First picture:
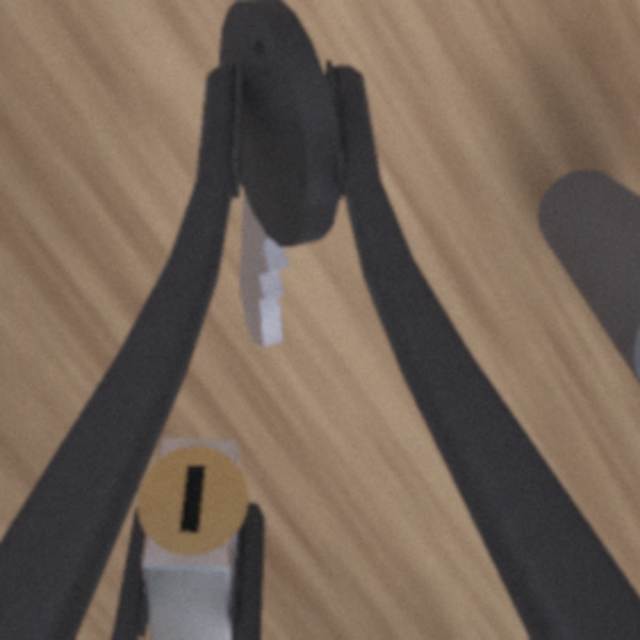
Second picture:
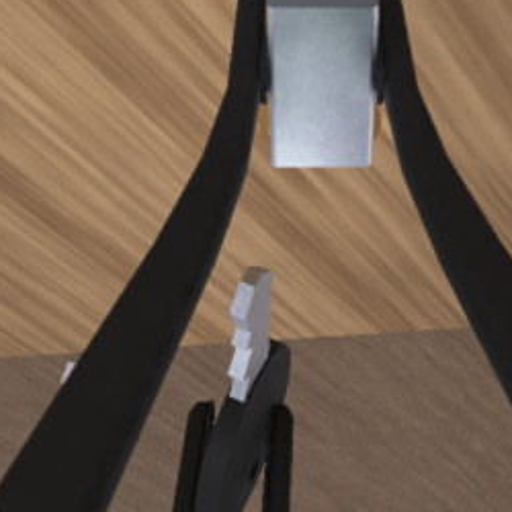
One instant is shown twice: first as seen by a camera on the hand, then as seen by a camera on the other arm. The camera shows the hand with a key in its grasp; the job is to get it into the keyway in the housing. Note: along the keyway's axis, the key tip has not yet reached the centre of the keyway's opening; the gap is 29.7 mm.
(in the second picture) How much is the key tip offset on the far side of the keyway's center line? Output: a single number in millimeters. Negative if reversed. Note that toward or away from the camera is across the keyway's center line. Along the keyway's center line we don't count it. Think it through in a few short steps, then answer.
The second picture: tip at [251, 276], keyway at [319, 115]
The first picture: tip at [259, 331], keyway at [192, 498]
Let g be the gap along the axis, d the offset away from the second picture's camera, and s the offset to the right in the second picture
s ≈ -8.8 mm
In the second picture it looks 21.4 mm out along the axis: 0.77 g - 0.64 d - 0.04 s = 21.4
In the first picture it looks 16.4 mm out along the axis: 0.52 g + 0.84 d + 0.17 s = 16.4
Solving: g = 29.7 mm, d = 2.9 mm
So: 2.9
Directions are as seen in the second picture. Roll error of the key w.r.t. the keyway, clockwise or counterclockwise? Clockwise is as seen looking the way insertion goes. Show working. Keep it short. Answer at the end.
Across its tip, its midline runs from [244, 273] to [259, 279]
Matched to the keyway, that would run from [243, 276] to [260, 276]
So it's rolled about 23° counterclockwise
So: counterclockwise
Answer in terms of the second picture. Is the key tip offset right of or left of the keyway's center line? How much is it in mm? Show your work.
Tip at [251, 276], keyway at [319, 115]
Gap along the axis ≈ 29.7 mm
Pushed straight in, it lands at [245, 101]
Its miss has a component of 73.4 px left
Scale that way ≈ 8.3 px/mm
Offset = 73.4 / 8.3 = 8.8 mm
So: 8.8 mm left
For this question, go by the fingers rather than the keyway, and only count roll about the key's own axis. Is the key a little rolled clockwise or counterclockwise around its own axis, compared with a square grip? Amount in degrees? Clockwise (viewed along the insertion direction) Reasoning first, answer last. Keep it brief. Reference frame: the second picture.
Across its tip, its midline runs from [244, 273] to [259, 279]
Square in the fingers, that would run from [243, 275] to [260, 277]
So it's rolled about 21° counterclockwise
So: 21° counterclockwise
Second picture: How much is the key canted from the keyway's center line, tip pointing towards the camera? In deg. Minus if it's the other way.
0
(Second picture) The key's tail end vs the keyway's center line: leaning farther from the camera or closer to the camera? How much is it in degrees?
0°
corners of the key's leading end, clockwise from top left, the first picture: [246, 325], [264, 320], [272, 338], [254, 343]
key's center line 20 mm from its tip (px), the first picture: [267, 208]
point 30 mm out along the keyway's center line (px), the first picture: [183, 344]
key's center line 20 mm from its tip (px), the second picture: [248, 375]
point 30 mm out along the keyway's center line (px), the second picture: [317, 294]
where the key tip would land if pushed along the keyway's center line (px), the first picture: [260, 482]
